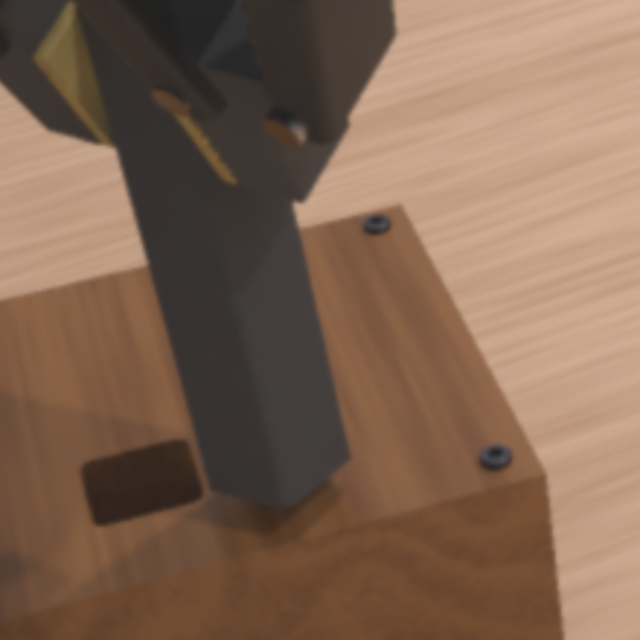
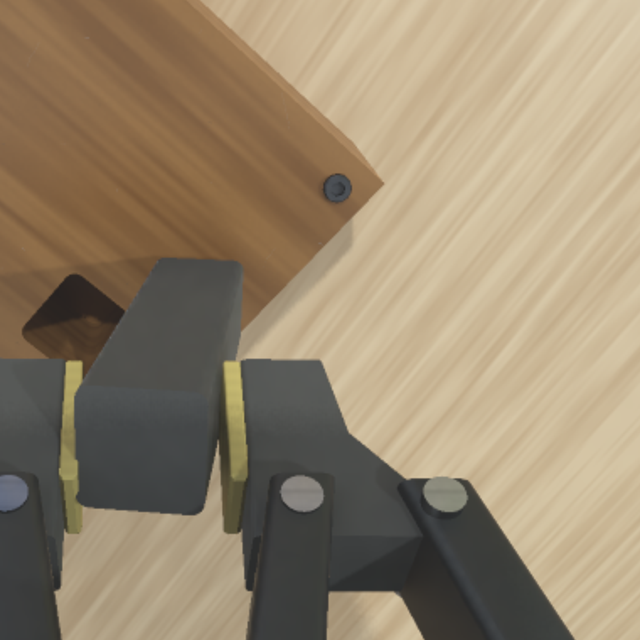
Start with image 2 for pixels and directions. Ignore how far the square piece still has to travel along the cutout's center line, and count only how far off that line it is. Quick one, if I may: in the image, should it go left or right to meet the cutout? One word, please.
left
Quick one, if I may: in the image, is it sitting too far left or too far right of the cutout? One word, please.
right
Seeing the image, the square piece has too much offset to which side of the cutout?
The right
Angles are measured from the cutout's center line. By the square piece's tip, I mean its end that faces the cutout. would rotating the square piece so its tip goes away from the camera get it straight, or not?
no
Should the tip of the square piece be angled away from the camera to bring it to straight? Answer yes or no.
no
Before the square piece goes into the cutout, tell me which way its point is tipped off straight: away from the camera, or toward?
Away
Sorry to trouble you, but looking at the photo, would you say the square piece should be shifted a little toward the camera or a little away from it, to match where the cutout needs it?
away
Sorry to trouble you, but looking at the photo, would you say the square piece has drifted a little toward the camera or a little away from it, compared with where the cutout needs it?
toward
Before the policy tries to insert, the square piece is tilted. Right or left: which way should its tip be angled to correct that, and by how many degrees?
Left, 8 degrees
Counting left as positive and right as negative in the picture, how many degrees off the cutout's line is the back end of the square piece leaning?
8°
